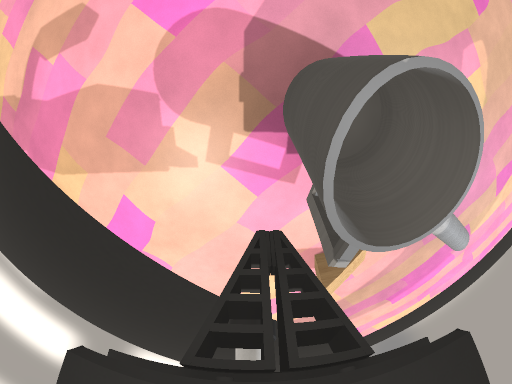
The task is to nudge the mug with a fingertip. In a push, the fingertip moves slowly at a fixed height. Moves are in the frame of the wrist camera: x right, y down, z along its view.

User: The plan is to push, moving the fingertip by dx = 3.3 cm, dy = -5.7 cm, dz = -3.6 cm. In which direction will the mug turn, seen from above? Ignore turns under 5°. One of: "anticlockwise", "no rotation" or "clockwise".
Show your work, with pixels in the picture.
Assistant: The push goes from (268, 235) to (346, 120).
In the picture, it goes mostly up.
The center of mass is at (357, 136). Projected to the push's height, it's at (376, 150).
The push's line passes left of the center of mass.
Pushing up, left of the center of mass, turns it clockwise.
Answer: clockwise
